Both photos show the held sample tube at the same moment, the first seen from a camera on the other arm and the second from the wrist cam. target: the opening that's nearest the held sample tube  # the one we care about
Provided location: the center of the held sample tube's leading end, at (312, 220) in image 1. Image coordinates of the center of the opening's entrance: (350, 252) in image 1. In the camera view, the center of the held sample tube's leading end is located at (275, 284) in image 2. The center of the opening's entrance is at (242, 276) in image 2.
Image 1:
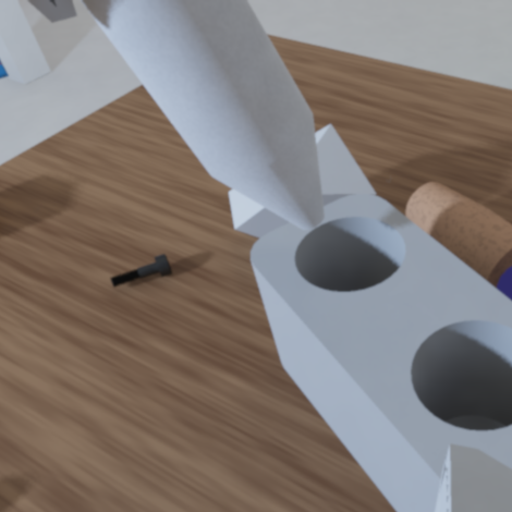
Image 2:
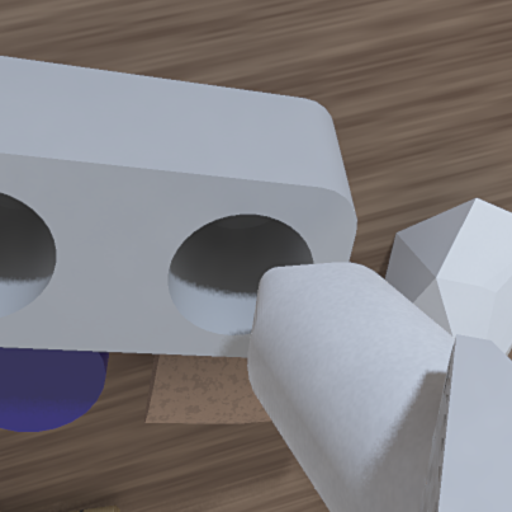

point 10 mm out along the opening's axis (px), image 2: (242, 308)
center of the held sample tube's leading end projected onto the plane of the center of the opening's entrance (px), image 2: (273, 250)
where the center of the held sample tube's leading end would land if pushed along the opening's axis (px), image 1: (318, 252)
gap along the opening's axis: 10.6 mm
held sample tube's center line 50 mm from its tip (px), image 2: (405, 430)

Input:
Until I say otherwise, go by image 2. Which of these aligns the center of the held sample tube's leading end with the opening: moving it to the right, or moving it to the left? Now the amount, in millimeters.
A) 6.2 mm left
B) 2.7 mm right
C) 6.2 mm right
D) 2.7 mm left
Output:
A

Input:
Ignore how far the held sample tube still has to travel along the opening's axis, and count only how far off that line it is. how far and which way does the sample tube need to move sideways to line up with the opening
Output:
6.2 mm left
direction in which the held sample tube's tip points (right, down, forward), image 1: [0.39, 0.70, 0.59]

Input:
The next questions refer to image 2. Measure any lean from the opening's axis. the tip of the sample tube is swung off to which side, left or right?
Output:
left

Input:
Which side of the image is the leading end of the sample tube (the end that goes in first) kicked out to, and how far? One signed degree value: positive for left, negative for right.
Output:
18°
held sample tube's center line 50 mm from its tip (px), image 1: (189, 32)
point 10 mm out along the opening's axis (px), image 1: (345, 222)

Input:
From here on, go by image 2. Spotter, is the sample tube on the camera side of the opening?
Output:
Yes

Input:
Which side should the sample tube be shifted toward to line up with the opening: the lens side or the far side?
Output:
the far side

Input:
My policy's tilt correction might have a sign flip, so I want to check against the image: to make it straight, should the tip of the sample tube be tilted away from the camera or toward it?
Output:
The tip should be tilted toward the camera.

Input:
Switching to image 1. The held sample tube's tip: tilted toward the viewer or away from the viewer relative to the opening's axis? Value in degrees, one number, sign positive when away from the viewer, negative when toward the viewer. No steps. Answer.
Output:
-8

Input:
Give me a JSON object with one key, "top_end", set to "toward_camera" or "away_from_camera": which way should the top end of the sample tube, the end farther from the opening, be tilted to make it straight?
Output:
{"top_end": "toward_camera"}
